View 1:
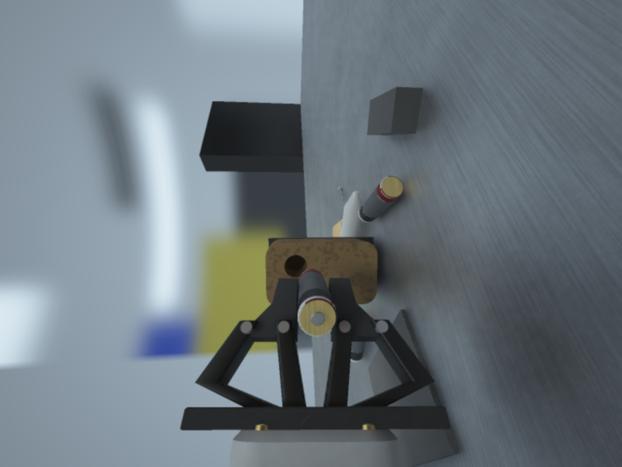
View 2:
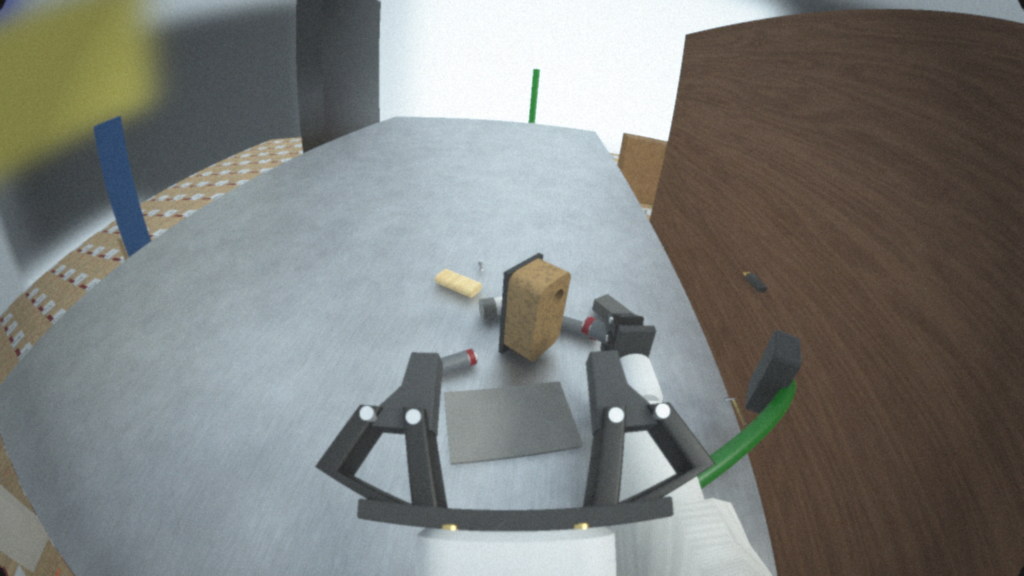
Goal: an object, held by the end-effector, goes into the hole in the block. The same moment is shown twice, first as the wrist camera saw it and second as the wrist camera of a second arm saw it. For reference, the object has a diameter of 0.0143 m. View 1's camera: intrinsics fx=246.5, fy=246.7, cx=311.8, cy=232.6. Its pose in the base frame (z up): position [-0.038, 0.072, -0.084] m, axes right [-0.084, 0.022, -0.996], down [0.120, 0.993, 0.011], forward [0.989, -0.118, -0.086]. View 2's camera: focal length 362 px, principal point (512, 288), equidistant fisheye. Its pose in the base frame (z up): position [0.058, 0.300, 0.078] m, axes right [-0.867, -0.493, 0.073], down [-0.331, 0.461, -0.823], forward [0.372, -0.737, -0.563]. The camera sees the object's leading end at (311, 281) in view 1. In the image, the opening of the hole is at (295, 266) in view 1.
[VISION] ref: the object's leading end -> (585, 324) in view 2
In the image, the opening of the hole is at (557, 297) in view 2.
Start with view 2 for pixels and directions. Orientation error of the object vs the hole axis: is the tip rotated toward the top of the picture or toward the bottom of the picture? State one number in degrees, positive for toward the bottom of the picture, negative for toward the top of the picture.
2
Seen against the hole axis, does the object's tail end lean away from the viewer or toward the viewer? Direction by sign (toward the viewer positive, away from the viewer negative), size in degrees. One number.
2
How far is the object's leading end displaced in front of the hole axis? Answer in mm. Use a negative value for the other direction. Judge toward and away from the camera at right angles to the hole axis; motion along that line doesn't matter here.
-3
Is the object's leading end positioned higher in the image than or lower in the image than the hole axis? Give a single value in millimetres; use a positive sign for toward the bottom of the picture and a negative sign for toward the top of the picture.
8
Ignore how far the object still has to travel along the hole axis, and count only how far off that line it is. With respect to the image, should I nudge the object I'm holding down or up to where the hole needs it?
up
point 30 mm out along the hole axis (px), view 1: (296, 277)
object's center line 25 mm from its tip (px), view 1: (314, 295)
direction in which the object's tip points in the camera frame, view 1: [-0.04, -0.06, 1.00]
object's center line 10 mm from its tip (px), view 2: (596, 329)
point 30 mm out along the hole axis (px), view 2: (589, 314)
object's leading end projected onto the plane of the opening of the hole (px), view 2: (554, 307)
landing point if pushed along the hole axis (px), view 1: (308, 270)
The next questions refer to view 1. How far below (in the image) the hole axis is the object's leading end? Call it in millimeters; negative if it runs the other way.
3
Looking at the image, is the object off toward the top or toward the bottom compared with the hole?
It's off toward the bottom of the image.
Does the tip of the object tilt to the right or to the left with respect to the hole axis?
right
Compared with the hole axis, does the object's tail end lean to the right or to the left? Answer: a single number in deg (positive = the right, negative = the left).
-2
